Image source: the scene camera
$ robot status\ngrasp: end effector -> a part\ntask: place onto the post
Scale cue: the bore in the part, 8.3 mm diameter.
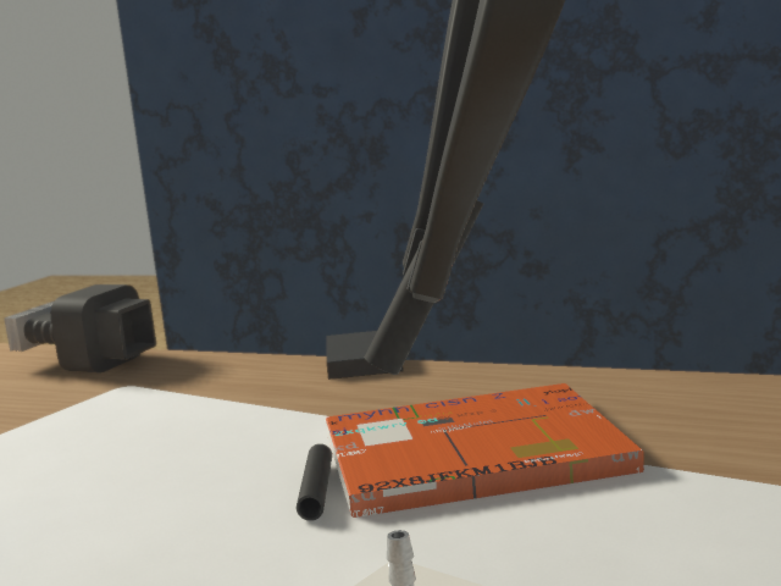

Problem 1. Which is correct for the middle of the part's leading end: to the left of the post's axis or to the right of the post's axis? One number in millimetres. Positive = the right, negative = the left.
-0.2
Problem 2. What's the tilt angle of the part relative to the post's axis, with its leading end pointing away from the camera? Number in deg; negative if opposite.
-3.4
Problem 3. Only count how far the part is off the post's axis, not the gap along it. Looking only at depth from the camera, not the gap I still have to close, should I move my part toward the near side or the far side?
Toward the near side.
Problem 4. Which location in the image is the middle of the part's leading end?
(381, 366)
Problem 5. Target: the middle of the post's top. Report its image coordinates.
(398, 535)
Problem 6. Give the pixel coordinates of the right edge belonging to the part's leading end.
(398, 374)
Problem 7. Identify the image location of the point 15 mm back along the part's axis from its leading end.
(405, 317)
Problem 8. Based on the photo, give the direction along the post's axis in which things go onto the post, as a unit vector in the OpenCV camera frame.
[0.09, 0.97, 0.22]
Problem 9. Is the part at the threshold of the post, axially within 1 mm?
no
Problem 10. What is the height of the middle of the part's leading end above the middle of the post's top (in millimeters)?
48.4 mm
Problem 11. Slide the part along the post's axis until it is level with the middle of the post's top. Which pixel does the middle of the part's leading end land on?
(396, 528)
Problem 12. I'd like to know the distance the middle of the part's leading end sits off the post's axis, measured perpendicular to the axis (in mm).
4.5 mm
